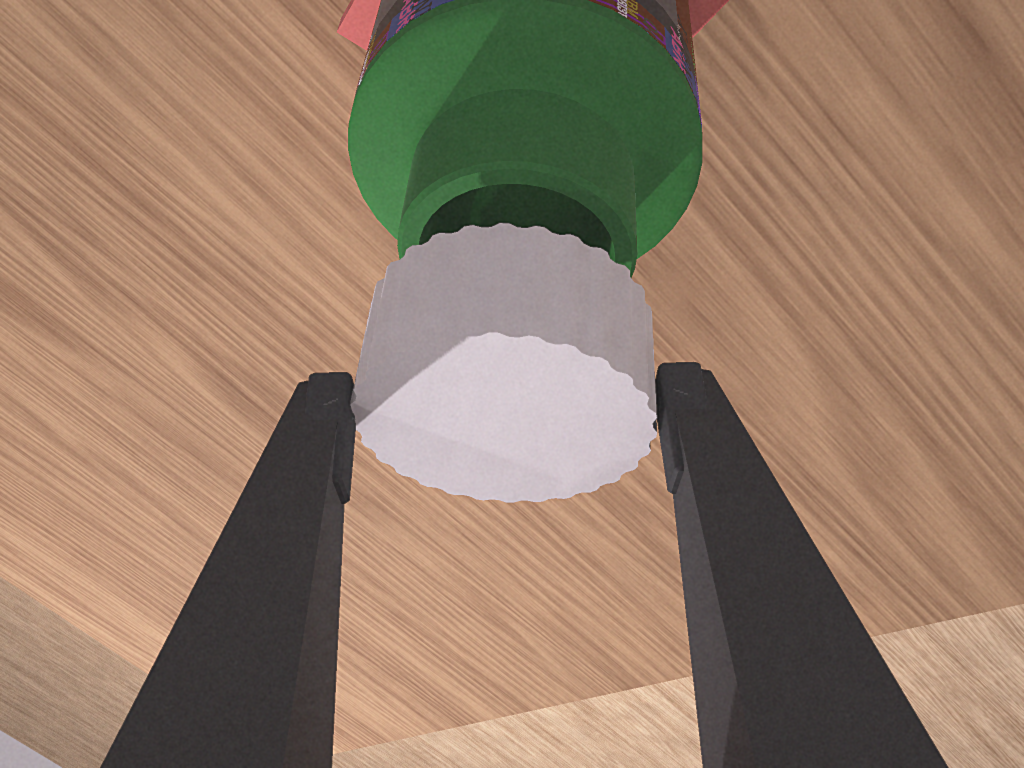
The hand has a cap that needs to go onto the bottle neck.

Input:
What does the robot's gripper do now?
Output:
It's lined up and straight, so push it straight on.
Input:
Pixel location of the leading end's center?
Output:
(511, 327)
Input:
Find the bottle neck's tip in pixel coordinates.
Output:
(516, 261)
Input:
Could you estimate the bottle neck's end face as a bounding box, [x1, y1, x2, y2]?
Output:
[402, 169, 632, 334]
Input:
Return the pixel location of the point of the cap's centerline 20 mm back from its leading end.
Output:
(503, 427)
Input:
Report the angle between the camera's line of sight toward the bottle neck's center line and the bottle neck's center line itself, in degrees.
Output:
46°
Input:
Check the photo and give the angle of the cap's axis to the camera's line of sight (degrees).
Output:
50°
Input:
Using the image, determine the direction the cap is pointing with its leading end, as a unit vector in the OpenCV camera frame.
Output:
[0.06, -0.82, 0.57]
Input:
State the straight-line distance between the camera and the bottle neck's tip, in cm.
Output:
15.1 cm
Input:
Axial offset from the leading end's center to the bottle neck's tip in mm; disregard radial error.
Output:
15.4 mm
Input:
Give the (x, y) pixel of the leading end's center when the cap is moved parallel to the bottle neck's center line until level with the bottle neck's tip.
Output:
(516, 261)
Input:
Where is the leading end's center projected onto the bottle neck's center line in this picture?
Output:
(511, 327)
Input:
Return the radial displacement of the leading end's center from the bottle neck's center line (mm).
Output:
0.0 mm
